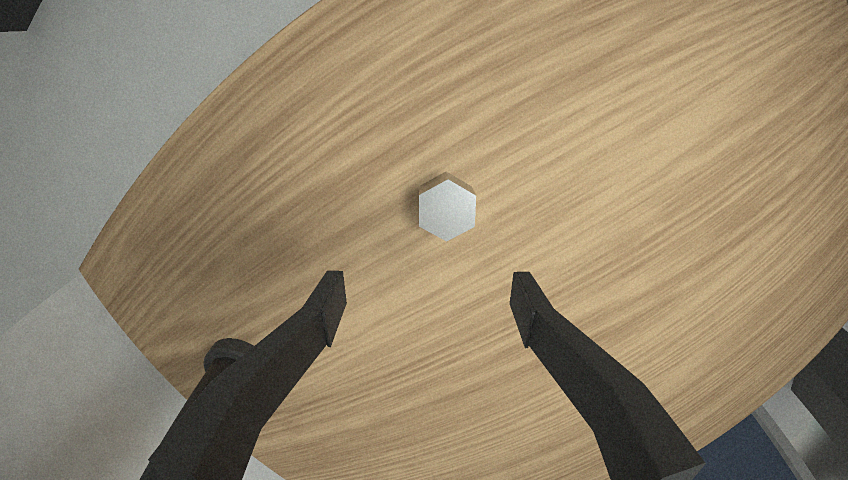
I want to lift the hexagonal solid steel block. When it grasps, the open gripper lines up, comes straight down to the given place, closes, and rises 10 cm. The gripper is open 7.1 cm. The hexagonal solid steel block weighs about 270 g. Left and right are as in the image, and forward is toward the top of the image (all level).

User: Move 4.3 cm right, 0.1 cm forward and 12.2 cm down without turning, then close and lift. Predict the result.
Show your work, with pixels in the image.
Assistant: Open fingertips: [438, 202] and [532, 203]
Their height above the table: 0.6 cm
Way in: a finger hits the hexagonal solid steel block at [439, 221].
Answer: A finger hits the hexagonal solid steel block on the way in.

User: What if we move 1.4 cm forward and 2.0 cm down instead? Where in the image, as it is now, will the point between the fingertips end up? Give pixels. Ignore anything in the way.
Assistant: [428, 239]

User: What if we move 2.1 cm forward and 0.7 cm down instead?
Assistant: [428, 235]

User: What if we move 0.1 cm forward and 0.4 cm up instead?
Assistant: [428, 291]

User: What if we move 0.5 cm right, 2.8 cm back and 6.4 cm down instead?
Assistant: [435, 275]
